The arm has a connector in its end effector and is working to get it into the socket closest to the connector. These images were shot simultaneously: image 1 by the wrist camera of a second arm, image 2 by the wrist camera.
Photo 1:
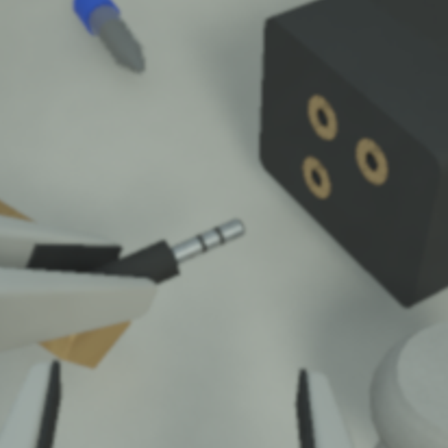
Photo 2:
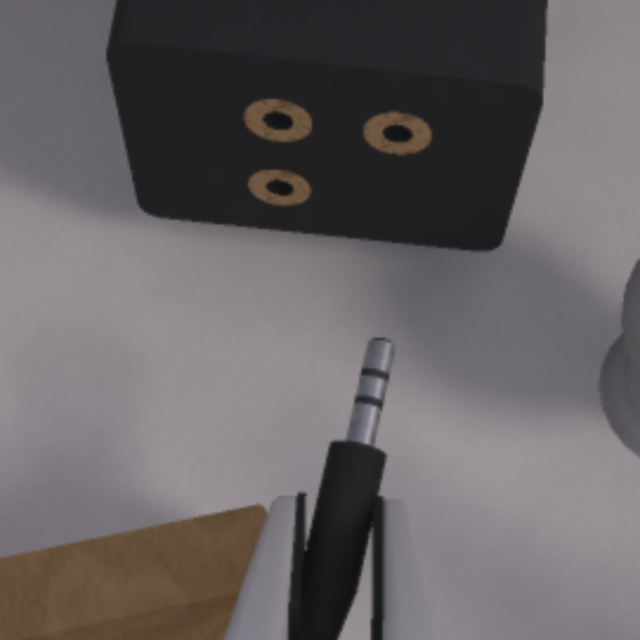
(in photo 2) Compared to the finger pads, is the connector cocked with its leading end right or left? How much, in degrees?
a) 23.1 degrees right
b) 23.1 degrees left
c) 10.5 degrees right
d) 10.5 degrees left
c

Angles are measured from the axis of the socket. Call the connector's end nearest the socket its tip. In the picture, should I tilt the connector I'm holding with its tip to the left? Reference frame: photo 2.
Yes

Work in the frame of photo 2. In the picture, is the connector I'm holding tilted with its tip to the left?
No

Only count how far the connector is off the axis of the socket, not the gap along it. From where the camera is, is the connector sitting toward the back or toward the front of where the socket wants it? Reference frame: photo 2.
back

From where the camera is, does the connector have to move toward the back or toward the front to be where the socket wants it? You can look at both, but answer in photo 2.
front

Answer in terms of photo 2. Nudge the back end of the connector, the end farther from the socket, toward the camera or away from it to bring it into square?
Toward the camera

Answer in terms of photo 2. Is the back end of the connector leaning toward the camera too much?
No
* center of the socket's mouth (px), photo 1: [371, 161]
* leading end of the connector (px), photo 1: [242, 225]
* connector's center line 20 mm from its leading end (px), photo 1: [140, 270]
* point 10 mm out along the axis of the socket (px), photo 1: [328, 180]
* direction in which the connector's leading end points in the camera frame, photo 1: [0.89, -0.41, 0.18]
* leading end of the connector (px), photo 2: [382, 341]
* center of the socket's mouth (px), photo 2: [397, 133]
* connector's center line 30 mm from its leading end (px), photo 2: [329, 580]
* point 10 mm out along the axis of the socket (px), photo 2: [391, 199]
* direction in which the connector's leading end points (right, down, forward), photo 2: [0.21, -0.95, 0.24]
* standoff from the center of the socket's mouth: 2.96 cm
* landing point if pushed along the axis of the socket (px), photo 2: [401, 137]
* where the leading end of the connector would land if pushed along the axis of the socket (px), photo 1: [373, 166]

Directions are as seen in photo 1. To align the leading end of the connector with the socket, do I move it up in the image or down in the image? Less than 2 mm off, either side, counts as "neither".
neither

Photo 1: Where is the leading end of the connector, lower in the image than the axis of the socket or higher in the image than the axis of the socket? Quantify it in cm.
lower, 0.10 cm

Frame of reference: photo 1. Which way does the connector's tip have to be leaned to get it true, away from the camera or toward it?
Away

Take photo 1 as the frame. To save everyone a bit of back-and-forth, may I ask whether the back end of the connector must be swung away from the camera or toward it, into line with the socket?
Toward
